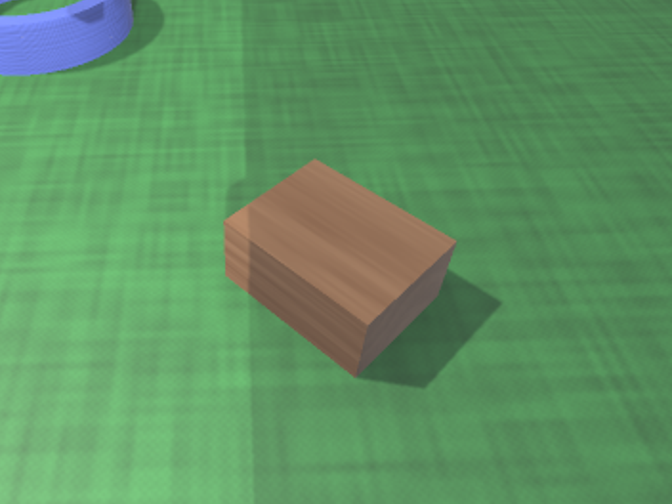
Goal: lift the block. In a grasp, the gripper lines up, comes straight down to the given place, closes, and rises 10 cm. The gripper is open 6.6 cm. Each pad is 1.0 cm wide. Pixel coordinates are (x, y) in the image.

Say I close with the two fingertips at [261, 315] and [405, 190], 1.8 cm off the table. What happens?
It's held firmly, and lifts cleanly.
